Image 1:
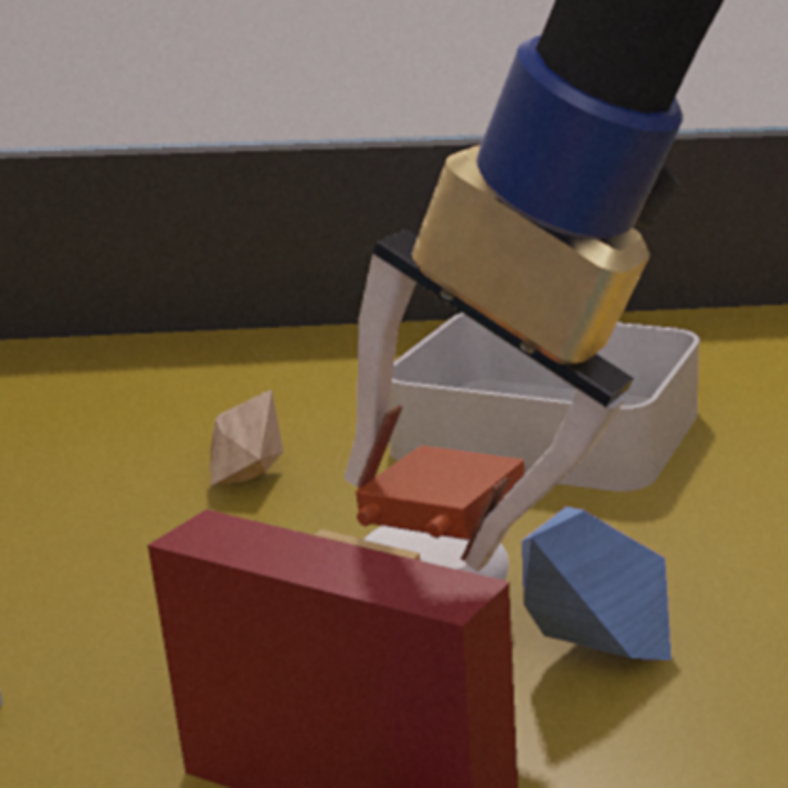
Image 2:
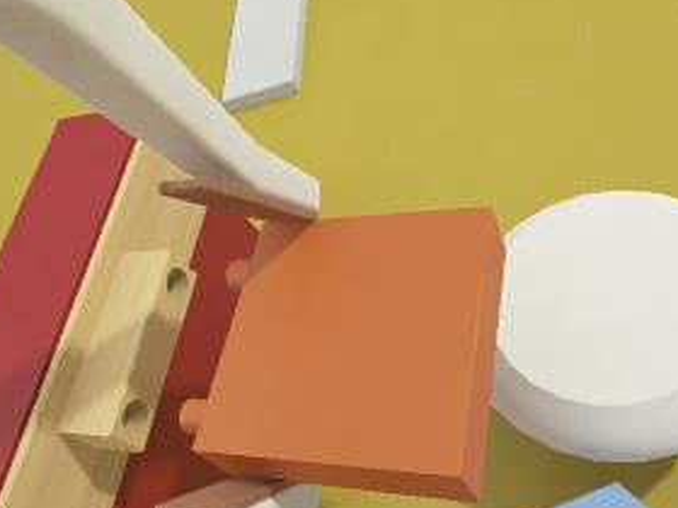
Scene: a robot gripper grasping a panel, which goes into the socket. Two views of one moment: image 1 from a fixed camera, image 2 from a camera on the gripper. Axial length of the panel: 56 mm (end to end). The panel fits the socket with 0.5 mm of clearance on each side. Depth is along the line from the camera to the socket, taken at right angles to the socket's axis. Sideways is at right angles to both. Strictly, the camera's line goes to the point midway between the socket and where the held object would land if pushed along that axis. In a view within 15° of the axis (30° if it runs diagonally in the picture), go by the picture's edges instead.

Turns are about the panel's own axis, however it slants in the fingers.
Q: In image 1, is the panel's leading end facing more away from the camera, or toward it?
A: Toward

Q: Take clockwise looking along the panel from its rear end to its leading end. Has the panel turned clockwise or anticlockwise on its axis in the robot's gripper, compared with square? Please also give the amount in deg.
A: Clockwise, 28.8°
